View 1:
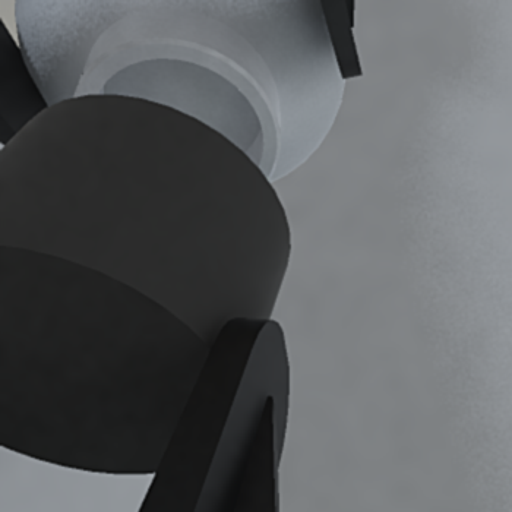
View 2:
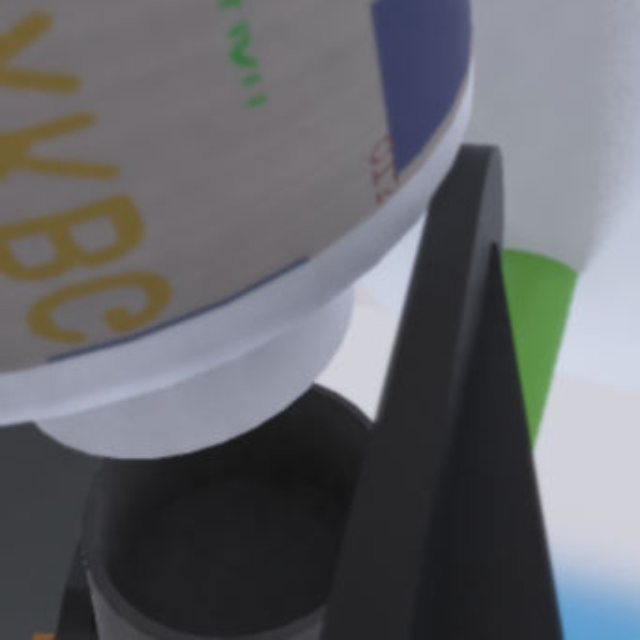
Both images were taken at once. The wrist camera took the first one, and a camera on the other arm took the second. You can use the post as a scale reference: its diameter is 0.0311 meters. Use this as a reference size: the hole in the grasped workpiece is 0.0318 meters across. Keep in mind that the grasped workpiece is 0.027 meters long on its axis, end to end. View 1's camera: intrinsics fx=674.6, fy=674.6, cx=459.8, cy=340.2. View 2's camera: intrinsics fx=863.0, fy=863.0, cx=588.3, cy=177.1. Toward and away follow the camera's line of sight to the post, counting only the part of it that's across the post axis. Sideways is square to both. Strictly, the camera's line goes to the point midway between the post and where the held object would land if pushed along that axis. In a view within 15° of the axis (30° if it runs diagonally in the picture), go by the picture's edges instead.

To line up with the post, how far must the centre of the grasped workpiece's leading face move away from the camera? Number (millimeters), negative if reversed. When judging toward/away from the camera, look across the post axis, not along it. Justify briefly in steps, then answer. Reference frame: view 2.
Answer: View 2: leading end at (250, 494), post at (193, 317)
View 1: leading end at (157, 220), post at (181, 137)
Let g be the gap along the axis, d the offset away from view 2's camera, and s the offset to the right in view 2
s ≈ -1.8 mm
In view 2 it looks 21.7 mm out along the axis: 0.68 g - 0.73 d - 0.01 s = 21.7
In view 1 it looks 11.0 mm out along the axis: 0.51 g + 0.86 d + 0.1 s = 11.0
Solving: g = 28.0 mm, d = -3.6 mm
Answer: 3.6

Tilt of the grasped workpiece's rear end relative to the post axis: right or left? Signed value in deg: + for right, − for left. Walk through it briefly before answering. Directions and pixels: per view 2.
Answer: Leading end at (250, 494)
20 mm back along its center line: (246, 572)
If it were straight, that would be at (284, 568)
The difference has a component of 36.9 px left
At about 8.61 px/mm, that's 36.9 / 8.61 = 4.3 mm
Its rear end leans asin(4.3 / 20) = 12° that way, so its leading end points right
Answer: -12

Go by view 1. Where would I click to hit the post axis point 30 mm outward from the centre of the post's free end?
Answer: (163, 254)

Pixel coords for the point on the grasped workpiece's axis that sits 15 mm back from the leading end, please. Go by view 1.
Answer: (111, 298)

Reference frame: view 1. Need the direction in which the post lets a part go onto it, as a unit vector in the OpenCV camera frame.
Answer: [-0.20, -0.71, 0.67]

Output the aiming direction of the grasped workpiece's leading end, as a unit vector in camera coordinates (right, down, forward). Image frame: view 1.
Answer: [0.03, -0.71, 0.70]

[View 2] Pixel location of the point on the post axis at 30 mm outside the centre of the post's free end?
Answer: (259, 472)

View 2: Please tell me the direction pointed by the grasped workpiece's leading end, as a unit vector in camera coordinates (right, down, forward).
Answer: [0.27, -0.74, -0.62]

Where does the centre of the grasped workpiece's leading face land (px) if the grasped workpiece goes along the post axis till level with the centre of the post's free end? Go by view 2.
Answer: (185, 350)

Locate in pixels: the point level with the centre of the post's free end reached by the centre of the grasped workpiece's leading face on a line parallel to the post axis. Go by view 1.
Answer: (175, 114)

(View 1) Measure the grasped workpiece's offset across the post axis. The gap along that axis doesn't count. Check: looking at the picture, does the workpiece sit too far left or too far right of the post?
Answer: Too far left

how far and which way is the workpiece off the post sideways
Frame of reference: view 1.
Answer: 1.4 mm left
